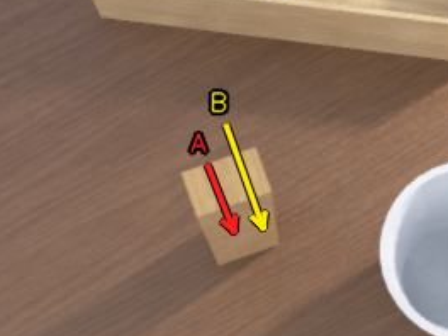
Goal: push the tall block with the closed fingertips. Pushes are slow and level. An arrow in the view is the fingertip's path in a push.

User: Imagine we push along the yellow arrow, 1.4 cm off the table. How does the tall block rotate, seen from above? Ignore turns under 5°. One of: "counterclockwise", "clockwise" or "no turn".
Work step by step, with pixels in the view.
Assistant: The push goes from [226, 125] to [263, 227].
In the view, it goes mostly down.
The center of mass is at [235, 212]. Projected to the push's height, it's at [240, 230].
The push's line passes right of the center of mass.
Pushing down, right of the center of mass, turns it clockwise.
Answer: clockwise
